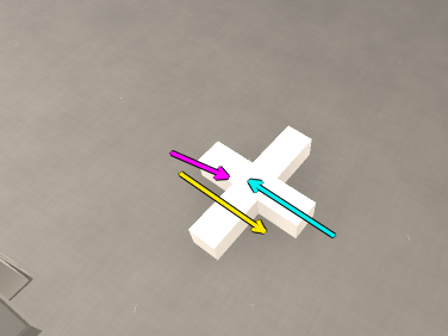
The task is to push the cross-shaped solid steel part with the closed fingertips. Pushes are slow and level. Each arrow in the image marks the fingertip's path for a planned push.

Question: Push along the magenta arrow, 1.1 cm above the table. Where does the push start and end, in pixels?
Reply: From (172, 153) to (226, 176)

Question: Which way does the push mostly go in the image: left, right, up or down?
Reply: right

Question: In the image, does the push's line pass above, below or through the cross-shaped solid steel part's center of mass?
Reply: Through it

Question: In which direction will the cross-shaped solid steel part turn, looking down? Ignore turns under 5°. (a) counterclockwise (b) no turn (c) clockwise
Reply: b
